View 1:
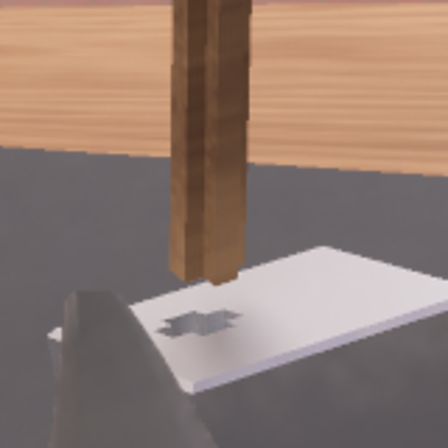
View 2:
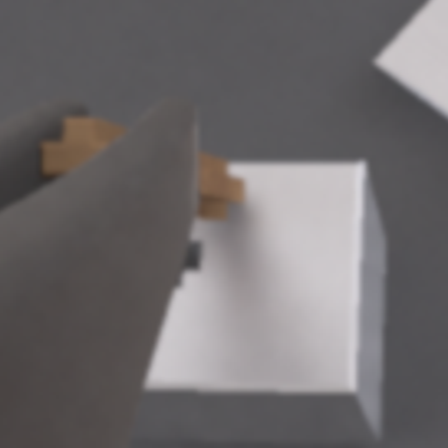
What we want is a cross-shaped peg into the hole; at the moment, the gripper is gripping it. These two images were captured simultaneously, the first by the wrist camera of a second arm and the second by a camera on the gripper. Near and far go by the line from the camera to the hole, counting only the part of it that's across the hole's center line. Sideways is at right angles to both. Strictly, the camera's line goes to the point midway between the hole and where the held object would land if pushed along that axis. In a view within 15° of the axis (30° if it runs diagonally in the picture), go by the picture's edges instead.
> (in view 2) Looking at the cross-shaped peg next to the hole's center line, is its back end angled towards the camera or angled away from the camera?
towards

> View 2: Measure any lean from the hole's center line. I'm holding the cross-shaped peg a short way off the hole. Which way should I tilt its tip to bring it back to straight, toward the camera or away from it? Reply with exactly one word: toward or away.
toward

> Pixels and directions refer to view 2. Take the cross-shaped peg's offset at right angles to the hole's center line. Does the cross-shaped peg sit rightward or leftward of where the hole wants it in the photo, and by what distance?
Rightward, 11 mm

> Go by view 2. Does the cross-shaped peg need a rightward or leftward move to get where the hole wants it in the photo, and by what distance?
Leftward, 11 mm

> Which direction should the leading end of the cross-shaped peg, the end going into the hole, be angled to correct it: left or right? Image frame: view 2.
left

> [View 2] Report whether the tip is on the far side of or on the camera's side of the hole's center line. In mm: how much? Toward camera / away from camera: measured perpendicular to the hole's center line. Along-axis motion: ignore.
far side, 3 mm

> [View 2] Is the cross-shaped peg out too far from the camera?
Yes
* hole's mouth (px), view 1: (198, 323)
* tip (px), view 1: (207, 269)
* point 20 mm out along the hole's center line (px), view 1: (172, 156)
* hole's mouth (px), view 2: (169, 255)
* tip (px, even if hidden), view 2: (216, 191)
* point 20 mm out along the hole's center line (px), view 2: (137, 208)
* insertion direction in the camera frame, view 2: [0.00, 0.39, 0.92]
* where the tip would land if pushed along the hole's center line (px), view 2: (220, 198)
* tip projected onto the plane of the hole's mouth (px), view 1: (210, 294)
